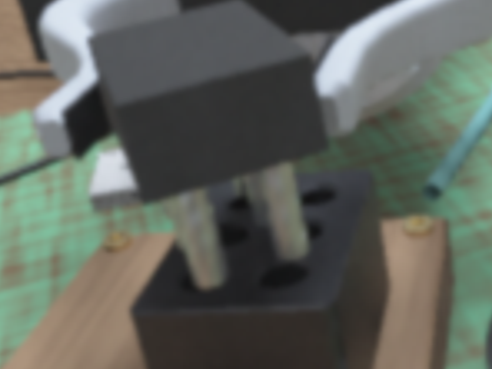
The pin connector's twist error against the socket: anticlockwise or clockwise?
The twist error is anticlockwise.
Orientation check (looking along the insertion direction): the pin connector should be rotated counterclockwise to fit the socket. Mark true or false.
False
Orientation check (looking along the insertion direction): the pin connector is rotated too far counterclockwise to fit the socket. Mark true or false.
True
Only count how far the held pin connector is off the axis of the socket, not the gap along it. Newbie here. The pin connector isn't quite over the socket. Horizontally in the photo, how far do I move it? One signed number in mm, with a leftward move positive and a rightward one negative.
-4.6 mm
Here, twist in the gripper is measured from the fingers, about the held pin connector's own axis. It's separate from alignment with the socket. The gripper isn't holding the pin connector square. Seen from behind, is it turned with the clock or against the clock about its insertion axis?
It's turned against the clock.
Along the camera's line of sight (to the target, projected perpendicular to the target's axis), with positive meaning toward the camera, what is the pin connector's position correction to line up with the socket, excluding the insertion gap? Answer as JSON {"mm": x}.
{"mm": -2.2}
